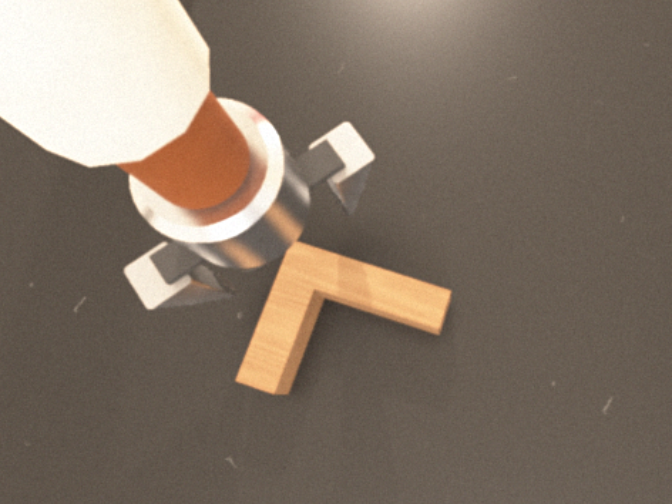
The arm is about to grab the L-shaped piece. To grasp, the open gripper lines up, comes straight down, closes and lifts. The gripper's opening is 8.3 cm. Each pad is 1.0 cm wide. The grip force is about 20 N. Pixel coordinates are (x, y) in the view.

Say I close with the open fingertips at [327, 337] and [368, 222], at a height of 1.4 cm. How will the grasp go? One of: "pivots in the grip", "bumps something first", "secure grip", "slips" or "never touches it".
secure grip
